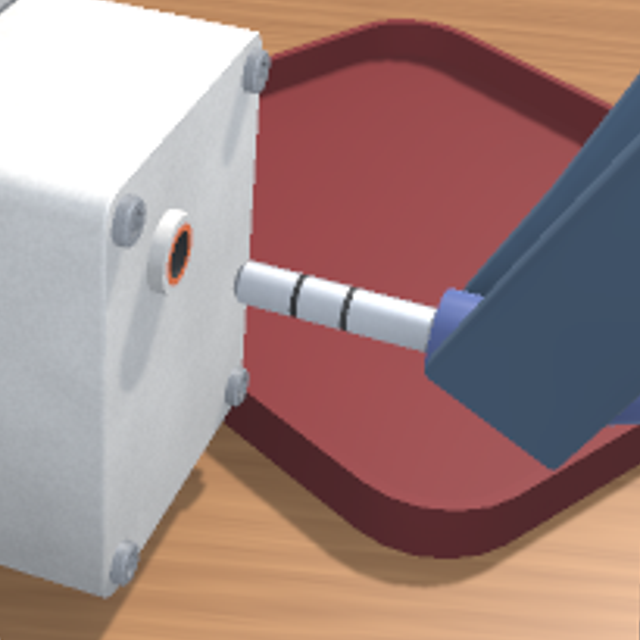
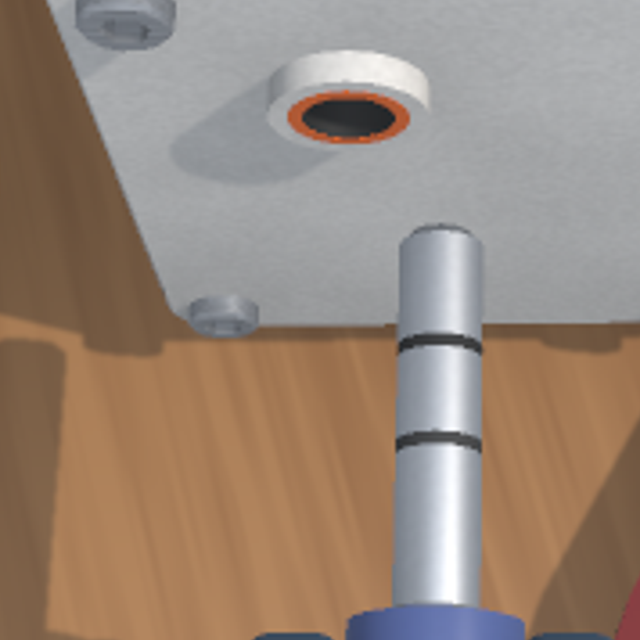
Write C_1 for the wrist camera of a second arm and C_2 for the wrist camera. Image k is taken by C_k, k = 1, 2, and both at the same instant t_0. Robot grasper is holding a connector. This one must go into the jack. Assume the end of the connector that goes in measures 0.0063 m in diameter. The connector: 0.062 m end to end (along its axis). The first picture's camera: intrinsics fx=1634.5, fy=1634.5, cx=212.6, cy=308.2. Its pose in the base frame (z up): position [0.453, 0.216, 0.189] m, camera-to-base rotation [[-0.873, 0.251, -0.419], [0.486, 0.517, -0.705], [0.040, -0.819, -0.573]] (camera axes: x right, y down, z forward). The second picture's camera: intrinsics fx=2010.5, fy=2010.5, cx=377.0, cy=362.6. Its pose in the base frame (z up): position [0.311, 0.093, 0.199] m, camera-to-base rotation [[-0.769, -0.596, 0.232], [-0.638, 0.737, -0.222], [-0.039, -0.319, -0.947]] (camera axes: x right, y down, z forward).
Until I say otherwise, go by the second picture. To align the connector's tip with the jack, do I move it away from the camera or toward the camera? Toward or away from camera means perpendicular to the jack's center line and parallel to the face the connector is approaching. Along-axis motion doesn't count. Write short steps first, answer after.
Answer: The second picture: tip at [441, 234], jack at [348, 118]
The first picture: tip at [239, 280], jack at [179, 254]
Let g be the gap along the axis, d the offset away from the second picture's camera, and s the offset to the right in the second picture
s ≈ 7.0 mm
In the second picture it looks 8.7 mm out along the axis: 0.9 g + 0.43 d - 0.01 s = 8.7
In the first picture it looks 1.5 mm across the axis (down is positive): 0.84 d - 0.55 s = 1.5
Solving: g = 6.7 mm, d = 6.4 mm
=> Toward

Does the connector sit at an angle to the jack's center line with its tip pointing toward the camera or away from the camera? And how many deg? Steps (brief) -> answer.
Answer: Tip at [441, 234]
20 mm back along its center line: [437, 489]
If it were straight, that would be at [442, 489]
The difference has a component of 0.0 px toward the camera
At about 3.56 px/mm, that's 0.0 / 3.56 = 0.0 mm
Its rear end leans asin(0.0 / 20) = 0° that way
=> 0°

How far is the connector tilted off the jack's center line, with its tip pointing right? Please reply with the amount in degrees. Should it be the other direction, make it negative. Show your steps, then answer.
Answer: Tip at [441, 234]
20 mm back along its center line: [437, 489]
If it were straight, that would be at [442, 489]
The difference has a component of 4.9 px left
At about 13.7 px/mm, that's 4.9 / 13.7 = 0.4 mm
Its rear end leans asin(0.4 / 20) = 1° that way, so its tip points right
=> 1
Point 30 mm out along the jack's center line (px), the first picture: [384, 305]
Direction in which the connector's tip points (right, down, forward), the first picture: [-0.92, -0.25, 0.29]
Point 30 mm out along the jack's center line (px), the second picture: [344, 510]
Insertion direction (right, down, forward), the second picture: [0.01, -0.95, 0.32]
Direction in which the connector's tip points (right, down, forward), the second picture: [0.02, -0.95, 0.32]
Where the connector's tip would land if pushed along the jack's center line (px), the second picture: [441, 154]
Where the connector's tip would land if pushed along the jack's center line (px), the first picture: [196, 269]

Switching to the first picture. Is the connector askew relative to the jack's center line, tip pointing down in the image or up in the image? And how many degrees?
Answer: Up, 1°
